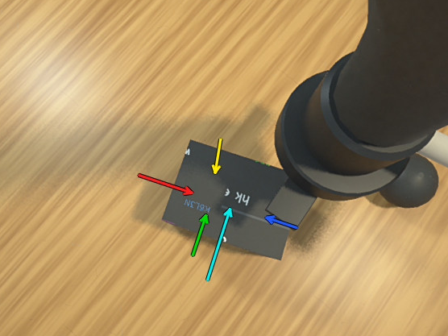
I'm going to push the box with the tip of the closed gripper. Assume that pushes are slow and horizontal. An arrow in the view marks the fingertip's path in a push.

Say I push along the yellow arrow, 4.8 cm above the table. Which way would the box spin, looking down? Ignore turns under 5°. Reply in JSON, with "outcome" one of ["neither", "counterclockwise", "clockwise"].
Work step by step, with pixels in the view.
The push goes from [220, 139] to [215, 172].
In the view, it goes mostly down.
The center of mass is at [231, 202].
The push's line passes left of the center of mass.
Pushing down, left of the center of mass, turns it counterclockwise.
Answer: {"outcome": "counterclockwise"}
